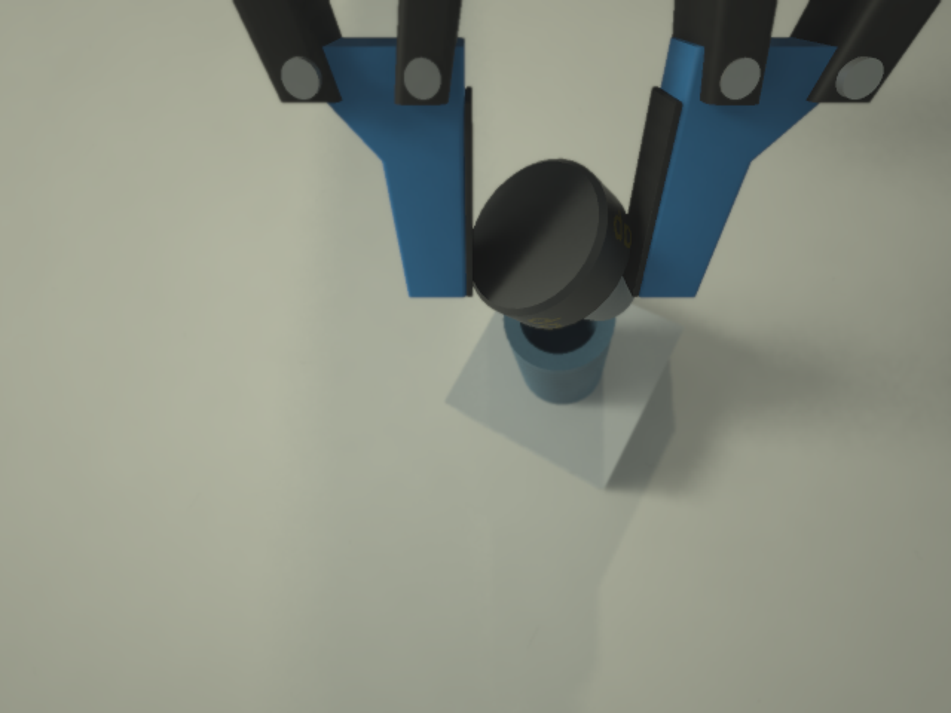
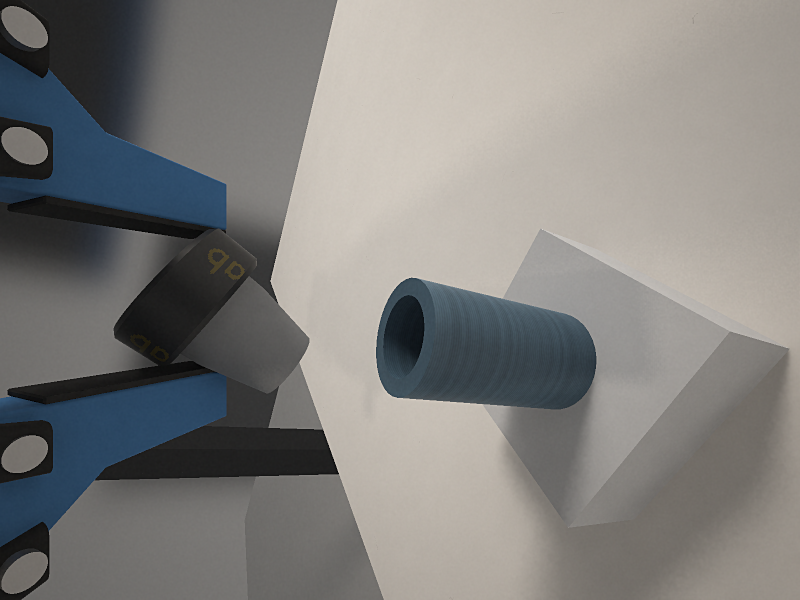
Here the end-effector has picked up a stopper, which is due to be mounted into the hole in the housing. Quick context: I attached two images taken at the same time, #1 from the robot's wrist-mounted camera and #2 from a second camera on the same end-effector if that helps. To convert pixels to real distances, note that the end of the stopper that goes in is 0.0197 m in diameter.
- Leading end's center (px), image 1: (604, 286)
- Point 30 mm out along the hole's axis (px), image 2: (277, 316)
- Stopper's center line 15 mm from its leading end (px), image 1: (569, 263)
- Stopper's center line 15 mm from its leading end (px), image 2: (229, 322)
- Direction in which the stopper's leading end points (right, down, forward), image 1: [0.63, 0.19, 0.75]
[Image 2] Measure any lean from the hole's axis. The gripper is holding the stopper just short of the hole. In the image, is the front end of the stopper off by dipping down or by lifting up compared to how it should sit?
down
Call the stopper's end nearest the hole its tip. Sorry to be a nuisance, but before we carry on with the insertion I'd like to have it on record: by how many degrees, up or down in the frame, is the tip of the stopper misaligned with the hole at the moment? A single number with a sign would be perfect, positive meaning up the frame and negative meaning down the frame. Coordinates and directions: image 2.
-29°
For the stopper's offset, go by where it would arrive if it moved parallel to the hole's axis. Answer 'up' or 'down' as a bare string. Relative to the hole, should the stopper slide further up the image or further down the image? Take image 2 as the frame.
up
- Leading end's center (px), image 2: (287, 364)
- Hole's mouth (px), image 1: (558, 316)
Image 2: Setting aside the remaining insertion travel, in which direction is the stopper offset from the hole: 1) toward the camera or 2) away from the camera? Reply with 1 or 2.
2
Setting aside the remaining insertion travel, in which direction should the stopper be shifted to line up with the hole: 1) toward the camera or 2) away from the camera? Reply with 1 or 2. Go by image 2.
1
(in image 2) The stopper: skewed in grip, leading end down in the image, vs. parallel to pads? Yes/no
Yes
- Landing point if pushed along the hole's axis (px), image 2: (390, 374)
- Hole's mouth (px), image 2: (401, 336)
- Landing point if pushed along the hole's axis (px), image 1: (598, 325)
